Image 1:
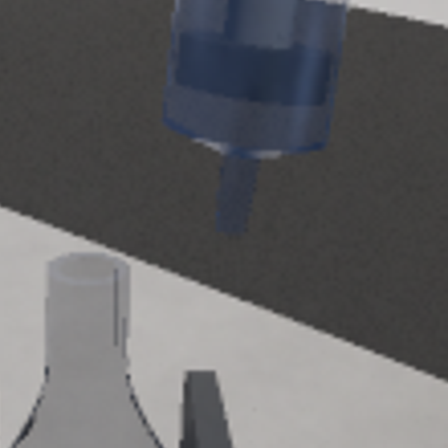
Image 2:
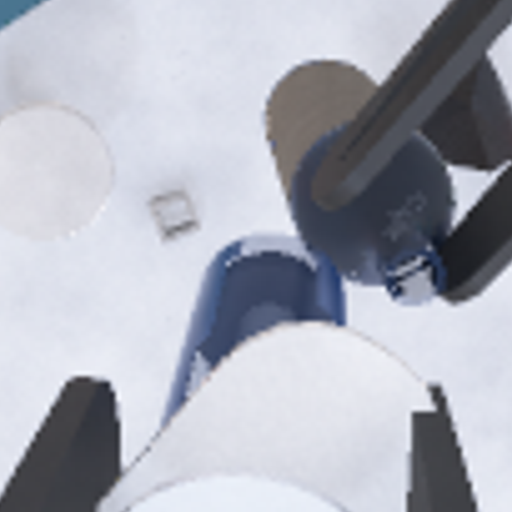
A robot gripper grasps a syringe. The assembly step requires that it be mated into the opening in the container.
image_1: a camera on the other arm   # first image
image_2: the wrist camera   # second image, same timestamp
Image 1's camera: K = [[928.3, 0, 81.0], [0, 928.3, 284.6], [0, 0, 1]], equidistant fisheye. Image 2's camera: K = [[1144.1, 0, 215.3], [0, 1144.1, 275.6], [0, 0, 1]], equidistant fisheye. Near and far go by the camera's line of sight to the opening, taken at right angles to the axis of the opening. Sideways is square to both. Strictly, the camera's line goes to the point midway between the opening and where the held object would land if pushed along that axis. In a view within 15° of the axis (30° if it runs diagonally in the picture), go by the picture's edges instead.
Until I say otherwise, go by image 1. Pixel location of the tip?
[230, 229]

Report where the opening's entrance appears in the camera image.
[87, 267]

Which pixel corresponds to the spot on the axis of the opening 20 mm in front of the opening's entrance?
[87, 102]

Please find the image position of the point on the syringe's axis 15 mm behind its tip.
[246, 117]

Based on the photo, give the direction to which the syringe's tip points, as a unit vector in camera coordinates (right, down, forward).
[-0.09, 0.93, 0.36]

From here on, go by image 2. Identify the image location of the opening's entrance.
[415, 277]

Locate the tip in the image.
[274, 273]

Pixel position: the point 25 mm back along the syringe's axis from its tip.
[268, 334]

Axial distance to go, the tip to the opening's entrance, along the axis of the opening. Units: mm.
0.4 mm

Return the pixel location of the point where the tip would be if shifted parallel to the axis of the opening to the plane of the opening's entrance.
[274, 272]

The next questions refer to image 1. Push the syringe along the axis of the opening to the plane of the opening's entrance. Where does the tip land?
[230, 232]

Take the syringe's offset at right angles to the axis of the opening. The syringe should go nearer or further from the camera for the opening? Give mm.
Nearer, 13.2 mm.

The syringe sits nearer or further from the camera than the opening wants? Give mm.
Further, 13.2 mm.

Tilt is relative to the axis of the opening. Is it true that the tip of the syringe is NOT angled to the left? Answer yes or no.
no

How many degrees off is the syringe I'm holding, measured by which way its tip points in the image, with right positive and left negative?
-5°

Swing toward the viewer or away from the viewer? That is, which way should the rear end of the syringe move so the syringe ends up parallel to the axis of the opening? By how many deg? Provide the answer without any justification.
4 deg toward

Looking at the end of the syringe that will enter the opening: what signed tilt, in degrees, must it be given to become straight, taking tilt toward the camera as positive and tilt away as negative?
-4°

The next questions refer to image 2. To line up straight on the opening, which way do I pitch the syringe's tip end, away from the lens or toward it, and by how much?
Toward the lens, 3°

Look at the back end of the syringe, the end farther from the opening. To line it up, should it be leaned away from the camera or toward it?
Away

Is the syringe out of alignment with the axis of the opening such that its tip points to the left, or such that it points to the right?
right
